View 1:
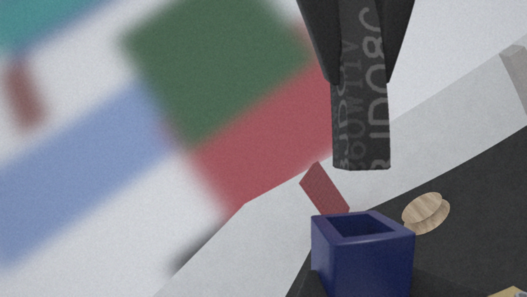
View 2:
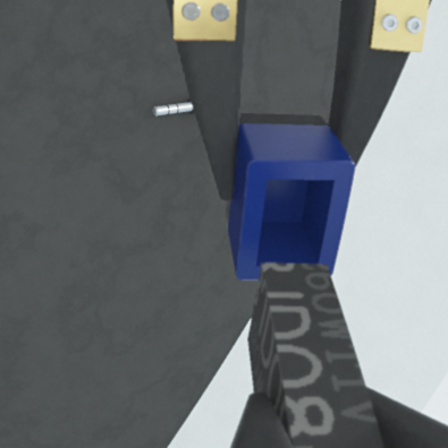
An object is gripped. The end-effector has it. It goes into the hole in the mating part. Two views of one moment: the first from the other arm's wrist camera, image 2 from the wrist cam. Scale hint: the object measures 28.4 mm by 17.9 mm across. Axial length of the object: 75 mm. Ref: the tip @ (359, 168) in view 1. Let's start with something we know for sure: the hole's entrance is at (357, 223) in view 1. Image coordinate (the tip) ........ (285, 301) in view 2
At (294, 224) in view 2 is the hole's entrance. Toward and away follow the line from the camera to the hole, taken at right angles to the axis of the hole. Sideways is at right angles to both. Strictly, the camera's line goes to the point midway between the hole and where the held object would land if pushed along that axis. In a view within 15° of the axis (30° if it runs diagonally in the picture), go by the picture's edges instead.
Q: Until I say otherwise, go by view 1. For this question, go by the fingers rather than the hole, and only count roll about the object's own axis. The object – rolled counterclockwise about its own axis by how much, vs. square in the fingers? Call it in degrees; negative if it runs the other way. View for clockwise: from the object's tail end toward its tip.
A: -1
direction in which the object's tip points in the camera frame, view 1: [0.02, 1.00, -0.02]
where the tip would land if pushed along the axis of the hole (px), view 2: (273, 257)
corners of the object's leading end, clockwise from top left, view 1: (335, 168), (366, 167), (387, 169), (350, 171)
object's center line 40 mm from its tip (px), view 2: (308, 416)
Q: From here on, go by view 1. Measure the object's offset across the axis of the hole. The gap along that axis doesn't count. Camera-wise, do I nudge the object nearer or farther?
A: nearer
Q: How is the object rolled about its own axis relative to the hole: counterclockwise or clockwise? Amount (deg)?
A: clockwise, 1°
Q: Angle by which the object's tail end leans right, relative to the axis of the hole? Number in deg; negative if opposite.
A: +1
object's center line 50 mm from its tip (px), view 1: (353, 57)
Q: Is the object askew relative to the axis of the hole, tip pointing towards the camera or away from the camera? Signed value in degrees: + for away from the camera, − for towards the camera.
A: -1
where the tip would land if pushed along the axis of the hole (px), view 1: (359, 216)
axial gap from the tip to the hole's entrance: 21 mm
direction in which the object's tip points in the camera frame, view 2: [0.05, -0.46, 0.89]
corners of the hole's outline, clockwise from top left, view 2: (267, 179), (334, 179), (318, 265), (255, 266)
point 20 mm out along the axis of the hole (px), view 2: (308, 264)
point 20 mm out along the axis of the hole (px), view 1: (357, 174)
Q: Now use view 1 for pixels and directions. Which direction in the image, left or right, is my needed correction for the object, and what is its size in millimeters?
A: Left, 1 mm
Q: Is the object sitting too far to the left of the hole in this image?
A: No
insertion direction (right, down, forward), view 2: [0.03, -0.45, 0.89]
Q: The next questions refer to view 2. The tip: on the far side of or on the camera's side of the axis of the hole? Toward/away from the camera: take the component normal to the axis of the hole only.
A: far side
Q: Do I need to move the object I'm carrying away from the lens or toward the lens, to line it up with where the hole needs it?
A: I need to move it toward the lens.
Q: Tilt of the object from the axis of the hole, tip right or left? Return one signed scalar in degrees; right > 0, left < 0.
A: +2
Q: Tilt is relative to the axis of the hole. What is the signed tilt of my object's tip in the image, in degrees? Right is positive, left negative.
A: 2°
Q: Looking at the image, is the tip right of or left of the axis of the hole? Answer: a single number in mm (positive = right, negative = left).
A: -9
